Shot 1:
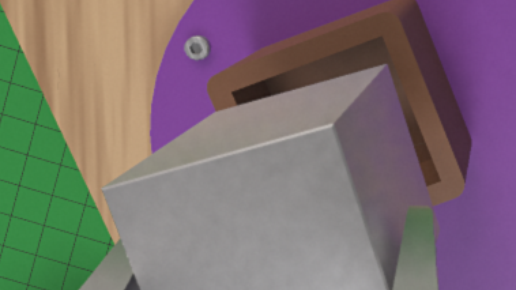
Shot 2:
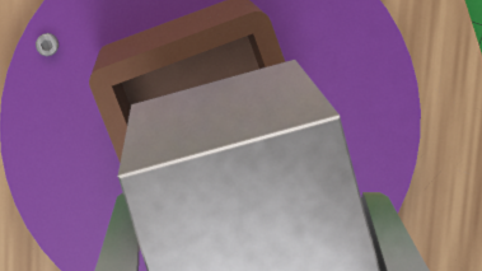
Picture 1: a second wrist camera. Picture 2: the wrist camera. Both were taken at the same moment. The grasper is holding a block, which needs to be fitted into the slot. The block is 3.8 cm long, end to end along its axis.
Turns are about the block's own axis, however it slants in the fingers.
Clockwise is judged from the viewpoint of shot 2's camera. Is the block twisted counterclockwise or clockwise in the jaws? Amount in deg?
16 degrees counterclockwise

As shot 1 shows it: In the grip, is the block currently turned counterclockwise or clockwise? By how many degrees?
16 degrees counterclockwise

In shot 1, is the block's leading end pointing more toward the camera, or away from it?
Away
